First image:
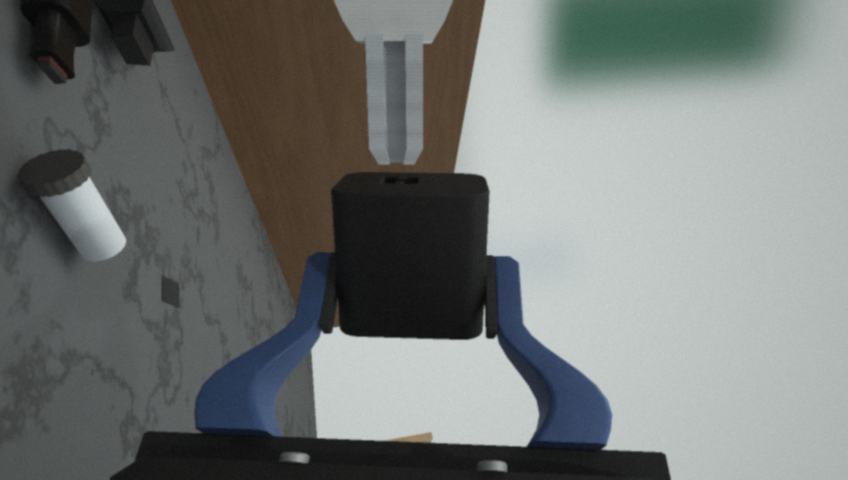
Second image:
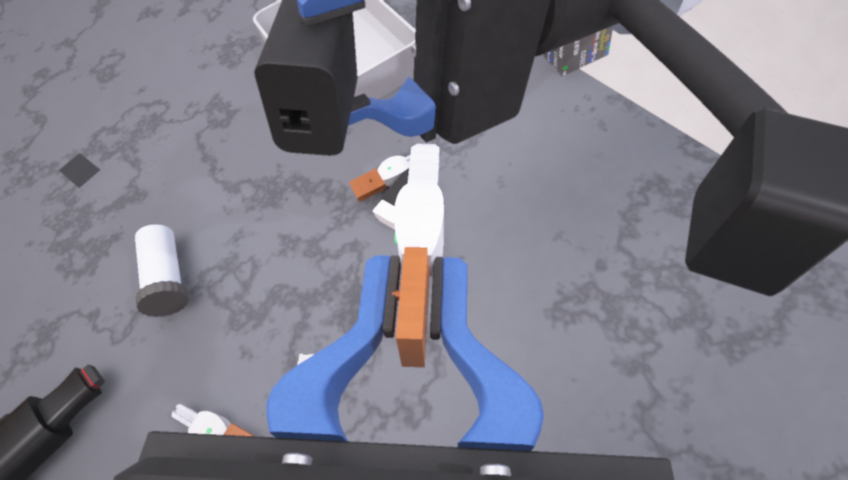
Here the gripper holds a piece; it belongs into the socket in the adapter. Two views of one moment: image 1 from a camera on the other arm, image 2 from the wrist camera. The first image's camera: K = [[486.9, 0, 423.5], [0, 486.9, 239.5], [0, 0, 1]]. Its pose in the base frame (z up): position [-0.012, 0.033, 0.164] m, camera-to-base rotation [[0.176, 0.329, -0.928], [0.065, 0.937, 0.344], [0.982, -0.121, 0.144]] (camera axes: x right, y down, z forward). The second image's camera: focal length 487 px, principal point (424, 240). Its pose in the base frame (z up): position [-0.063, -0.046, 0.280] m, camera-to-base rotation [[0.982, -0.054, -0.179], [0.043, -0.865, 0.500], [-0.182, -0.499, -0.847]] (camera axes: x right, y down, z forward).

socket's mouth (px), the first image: (400, 179)
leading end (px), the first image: (396, 161)
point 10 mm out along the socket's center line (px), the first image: (399, 137)
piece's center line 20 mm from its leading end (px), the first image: (394, 18)
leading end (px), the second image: (426, 150)
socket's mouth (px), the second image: (294, 121)
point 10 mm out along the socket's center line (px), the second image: (288, 144)
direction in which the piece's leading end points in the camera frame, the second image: [0.06, -0.83, 0.56]
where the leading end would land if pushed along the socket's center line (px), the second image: (428, 122)
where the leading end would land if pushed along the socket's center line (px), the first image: (398, 234)
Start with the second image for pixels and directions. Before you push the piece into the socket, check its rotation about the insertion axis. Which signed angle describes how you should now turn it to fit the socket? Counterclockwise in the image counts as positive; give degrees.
-5°
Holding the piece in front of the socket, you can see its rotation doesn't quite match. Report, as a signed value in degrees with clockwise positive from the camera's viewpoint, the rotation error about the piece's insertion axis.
-5 degrees
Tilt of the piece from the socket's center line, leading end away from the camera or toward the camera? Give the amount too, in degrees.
0°
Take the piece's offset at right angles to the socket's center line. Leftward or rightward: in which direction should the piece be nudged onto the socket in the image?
Leftward
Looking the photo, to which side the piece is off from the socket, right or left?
Right
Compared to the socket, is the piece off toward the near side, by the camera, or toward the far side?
Toward the near side, 11.5 mm.
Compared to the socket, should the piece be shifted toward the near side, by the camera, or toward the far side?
Toward the far side, 11.5 mm.
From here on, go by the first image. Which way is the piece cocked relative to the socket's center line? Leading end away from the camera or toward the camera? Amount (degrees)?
0°
